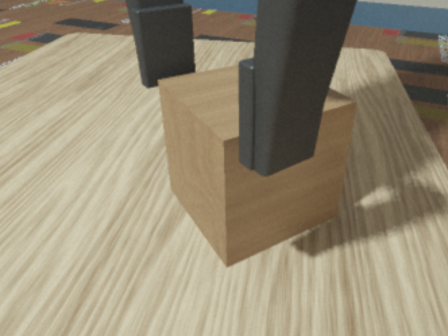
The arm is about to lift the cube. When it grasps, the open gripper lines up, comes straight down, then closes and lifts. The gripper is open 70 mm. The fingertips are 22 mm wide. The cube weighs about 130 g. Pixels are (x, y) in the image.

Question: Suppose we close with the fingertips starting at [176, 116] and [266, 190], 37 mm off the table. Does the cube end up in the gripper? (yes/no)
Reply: yes
